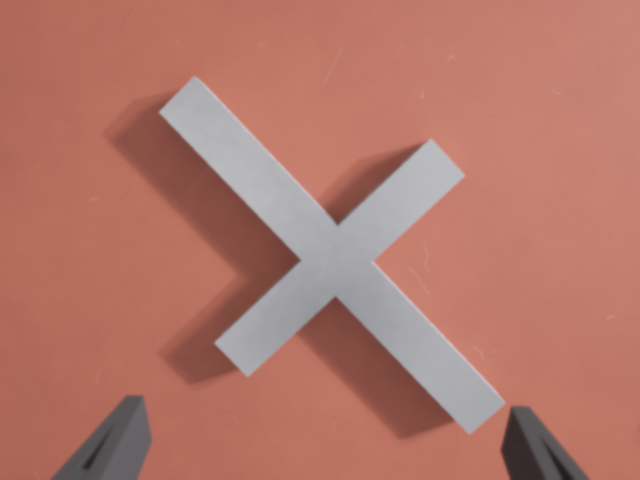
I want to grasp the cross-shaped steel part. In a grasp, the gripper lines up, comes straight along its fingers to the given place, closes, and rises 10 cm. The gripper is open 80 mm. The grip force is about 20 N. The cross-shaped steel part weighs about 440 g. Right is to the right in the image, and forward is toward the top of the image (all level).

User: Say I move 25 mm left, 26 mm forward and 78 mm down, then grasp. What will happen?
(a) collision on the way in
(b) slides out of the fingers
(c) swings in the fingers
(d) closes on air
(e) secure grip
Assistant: a

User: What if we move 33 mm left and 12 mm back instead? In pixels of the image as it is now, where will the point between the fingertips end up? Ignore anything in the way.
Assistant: (179, 471)
